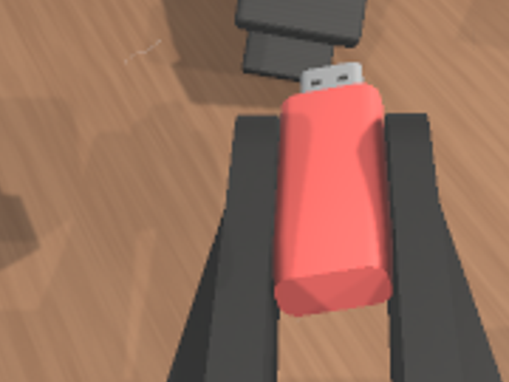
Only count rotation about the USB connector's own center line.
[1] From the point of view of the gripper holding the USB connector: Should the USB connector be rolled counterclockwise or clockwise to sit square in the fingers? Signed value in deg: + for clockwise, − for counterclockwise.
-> 12
